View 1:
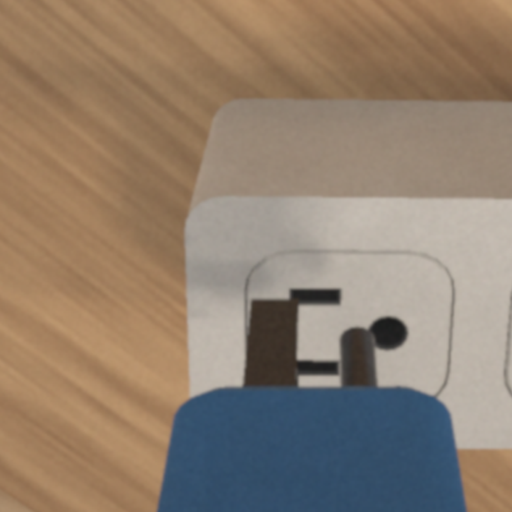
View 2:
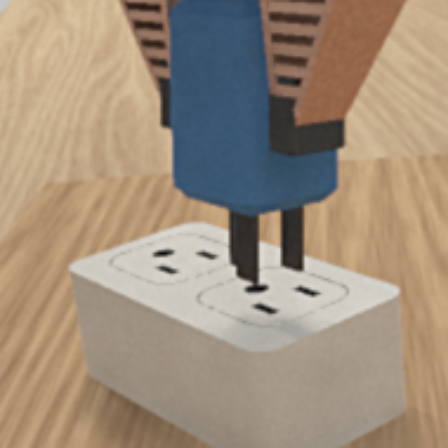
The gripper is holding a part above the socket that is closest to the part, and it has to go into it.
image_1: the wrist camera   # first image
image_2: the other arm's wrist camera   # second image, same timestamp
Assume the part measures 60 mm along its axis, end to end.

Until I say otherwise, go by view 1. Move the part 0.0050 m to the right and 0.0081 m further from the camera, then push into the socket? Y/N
No. Tilt the part's tail end 6.3° nearer to the camera, pivoting on its tip. Then make that move, and slide it straight in.
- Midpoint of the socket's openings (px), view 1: [348, 333]
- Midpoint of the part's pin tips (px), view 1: [313, 337]
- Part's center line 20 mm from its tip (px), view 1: [312, 483]
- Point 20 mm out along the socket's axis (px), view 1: [353, 448]
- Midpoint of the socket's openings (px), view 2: [272, 294]
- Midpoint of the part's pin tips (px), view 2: [255, 270]
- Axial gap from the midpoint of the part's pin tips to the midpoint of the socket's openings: 0.0099 m
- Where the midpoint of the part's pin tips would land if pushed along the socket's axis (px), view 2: [260, 310]
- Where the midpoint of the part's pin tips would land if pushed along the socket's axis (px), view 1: [314, 287]
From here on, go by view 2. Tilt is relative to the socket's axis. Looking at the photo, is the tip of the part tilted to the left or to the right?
To the left.
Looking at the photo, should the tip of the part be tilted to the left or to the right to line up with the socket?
To the right.
